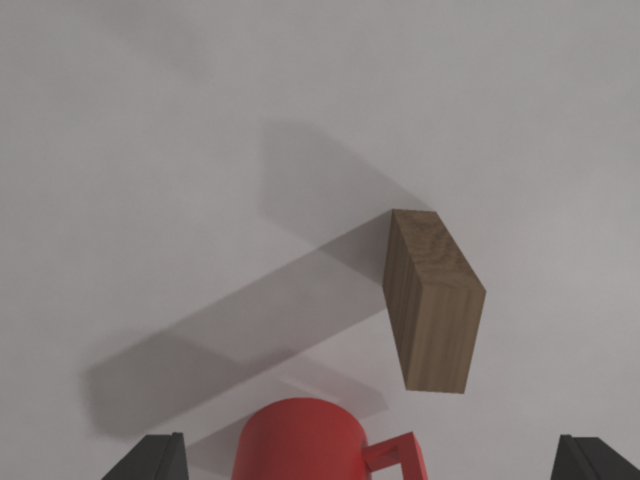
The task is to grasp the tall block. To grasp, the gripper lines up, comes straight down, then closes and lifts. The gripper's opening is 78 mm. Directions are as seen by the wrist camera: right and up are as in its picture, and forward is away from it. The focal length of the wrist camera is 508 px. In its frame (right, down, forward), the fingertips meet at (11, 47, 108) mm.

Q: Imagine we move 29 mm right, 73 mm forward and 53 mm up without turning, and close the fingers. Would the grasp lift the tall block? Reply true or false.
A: false

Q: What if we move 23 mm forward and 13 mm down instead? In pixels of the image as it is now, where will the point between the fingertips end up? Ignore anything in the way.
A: (360, 468)

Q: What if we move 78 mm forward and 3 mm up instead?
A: (348, 359)

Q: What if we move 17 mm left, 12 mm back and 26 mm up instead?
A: (287, 346)

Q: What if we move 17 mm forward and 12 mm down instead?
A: (363, 476)
